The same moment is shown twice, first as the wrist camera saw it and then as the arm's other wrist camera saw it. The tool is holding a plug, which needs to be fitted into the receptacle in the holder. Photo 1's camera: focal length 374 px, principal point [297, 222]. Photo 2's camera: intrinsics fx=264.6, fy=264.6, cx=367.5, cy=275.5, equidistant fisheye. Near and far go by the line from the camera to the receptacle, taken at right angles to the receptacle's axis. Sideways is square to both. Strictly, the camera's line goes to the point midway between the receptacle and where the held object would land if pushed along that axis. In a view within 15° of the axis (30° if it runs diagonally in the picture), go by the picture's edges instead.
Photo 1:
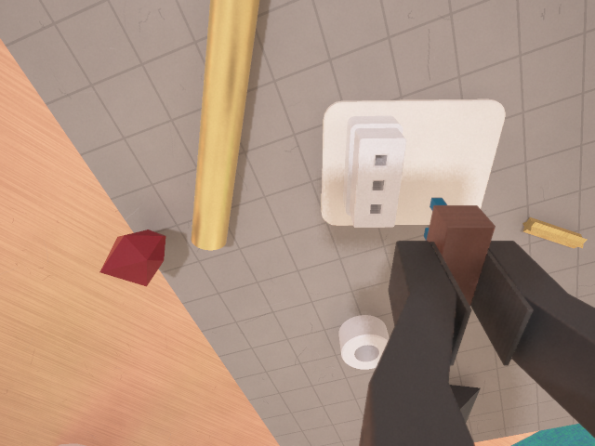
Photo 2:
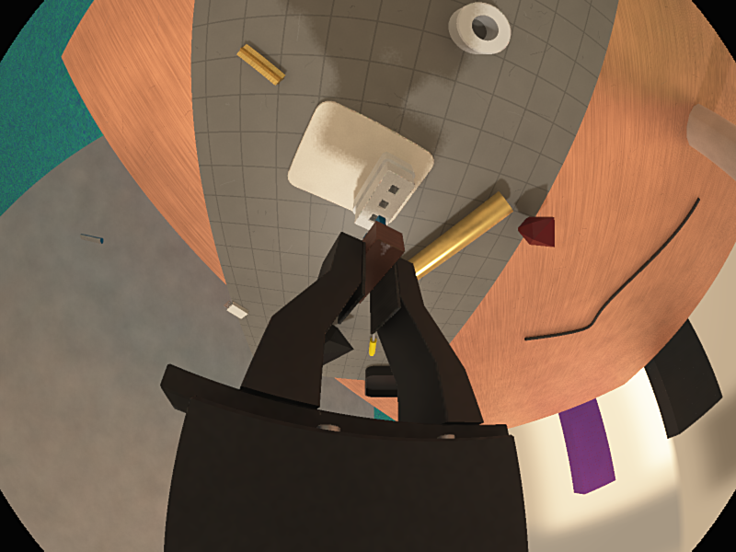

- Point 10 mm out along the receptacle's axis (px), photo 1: [382, 196]
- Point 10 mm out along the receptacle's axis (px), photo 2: [384, 213]
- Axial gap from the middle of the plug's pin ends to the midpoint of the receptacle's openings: 39.9 mm
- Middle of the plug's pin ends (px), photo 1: [429, 232]
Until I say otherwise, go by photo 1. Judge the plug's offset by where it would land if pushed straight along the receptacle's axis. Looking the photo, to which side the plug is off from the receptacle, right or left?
Right
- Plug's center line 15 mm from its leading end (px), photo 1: [443, 256]
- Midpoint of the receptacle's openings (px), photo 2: [383, 204]
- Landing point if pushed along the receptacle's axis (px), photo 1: [402, 184]
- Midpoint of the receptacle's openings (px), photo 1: [378, 186]
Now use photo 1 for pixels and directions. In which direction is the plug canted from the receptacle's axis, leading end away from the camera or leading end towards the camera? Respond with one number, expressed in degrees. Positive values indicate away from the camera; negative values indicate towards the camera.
0
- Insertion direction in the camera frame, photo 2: [0.01, -0.71, 0.70]
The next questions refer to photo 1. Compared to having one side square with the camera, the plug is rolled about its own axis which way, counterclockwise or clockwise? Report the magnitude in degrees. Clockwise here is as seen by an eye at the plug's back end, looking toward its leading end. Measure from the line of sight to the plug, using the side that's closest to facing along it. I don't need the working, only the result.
34° clockwise
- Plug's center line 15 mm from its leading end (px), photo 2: [367, 256]
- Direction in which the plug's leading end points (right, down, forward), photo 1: [0.00, -0.51, 0.86]
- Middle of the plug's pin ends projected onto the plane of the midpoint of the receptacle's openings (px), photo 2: [368, 198]
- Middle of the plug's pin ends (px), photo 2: [367, 236]
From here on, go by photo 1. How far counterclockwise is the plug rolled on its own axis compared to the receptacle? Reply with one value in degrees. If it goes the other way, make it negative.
-1
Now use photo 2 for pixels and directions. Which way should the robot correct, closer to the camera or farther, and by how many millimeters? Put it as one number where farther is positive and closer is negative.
+5.1 mm
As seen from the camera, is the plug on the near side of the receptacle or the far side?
near
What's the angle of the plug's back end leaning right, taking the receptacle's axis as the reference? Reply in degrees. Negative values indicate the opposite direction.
0
